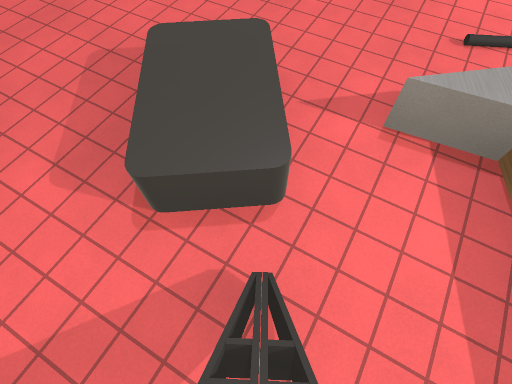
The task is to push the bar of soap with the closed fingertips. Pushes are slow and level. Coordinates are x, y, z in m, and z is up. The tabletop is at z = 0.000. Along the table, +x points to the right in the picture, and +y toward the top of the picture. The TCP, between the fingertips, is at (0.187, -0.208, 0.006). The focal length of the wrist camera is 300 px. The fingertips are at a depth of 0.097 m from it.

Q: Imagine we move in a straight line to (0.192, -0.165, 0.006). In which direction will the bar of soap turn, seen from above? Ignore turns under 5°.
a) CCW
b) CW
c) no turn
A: a
